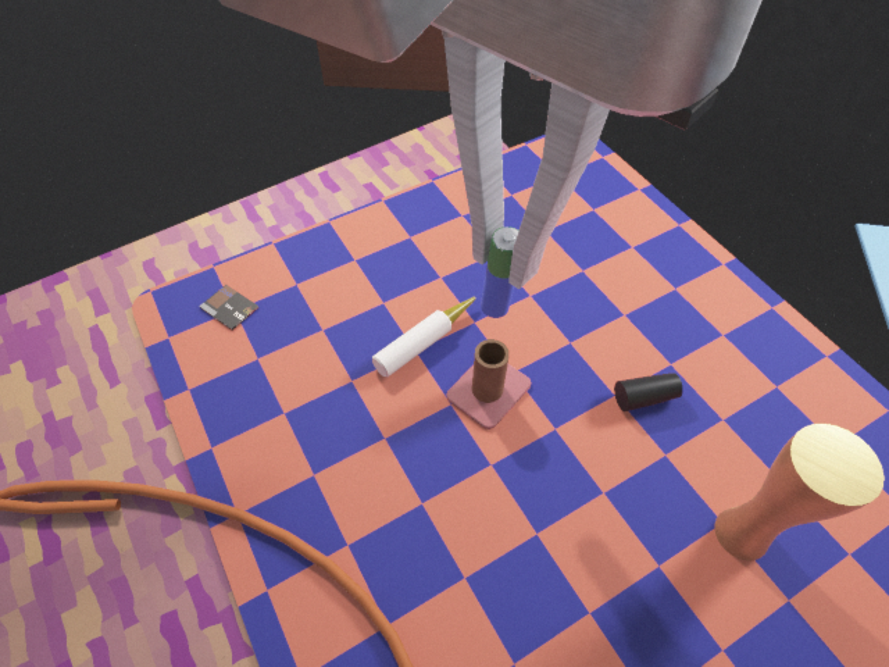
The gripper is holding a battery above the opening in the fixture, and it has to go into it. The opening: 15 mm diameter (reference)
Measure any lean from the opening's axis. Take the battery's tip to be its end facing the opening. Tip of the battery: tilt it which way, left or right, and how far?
3° to the right
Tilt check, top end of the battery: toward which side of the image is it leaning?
Right
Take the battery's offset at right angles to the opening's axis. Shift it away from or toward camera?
Away
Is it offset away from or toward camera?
Toward
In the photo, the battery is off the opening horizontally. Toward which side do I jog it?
The right side
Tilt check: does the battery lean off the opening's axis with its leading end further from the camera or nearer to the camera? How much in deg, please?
further, 2°
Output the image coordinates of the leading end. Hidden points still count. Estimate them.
(494,306)
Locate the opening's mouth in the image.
(492,353)
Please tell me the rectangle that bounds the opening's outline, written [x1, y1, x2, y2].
[478, 342, 505, 364]
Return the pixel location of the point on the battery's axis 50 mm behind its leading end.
(508,238)
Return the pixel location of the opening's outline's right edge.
(505,355)
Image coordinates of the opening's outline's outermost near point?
(490,364)
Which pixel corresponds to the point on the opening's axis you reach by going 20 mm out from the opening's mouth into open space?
(494,332)
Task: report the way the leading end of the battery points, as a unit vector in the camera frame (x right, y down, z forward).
[-0.04, 0.54, 0.84]
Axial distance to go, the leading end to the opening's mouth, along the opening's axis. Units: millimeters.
44.4 mm
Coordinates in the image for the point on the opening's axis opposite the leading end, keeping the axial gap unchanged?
(498,304)
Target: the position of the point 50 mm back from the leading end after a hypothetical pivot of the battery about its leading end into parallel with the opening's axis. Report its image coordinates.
(503,235)
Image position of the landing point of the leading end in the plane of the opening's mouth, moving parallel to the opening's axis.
(488,355)
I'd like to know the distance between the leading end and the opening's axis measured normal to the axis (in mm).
2.4 mm
